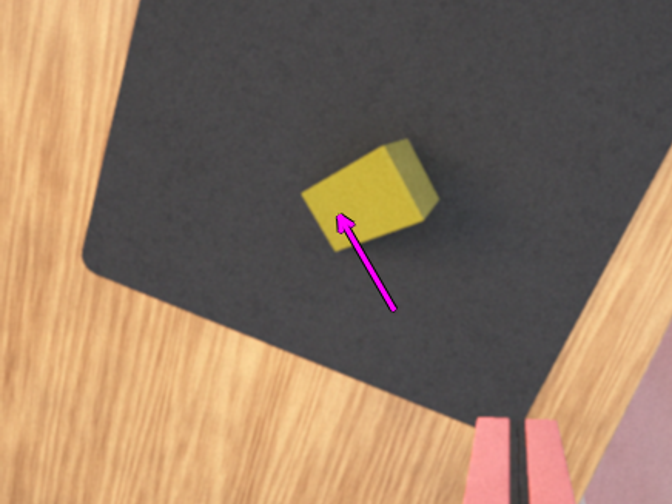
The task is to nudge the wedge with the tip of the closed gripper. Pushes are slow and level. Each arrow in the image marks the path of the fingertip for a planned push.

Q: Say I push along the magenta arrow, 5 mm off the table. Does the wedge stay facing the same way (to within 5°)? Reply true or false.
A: false
